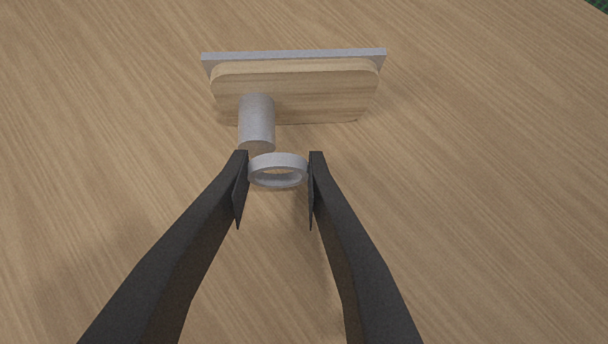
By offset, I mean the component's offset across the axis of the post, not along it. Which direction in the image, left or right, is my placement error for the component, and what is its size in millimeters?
Right, 10.1 mm
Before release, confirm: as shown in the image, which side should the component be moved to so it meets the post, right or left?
Left
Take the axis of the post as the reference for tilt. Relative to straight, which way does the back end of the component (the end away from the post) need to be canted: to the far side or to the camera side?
Far side
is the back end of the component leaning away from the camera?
no
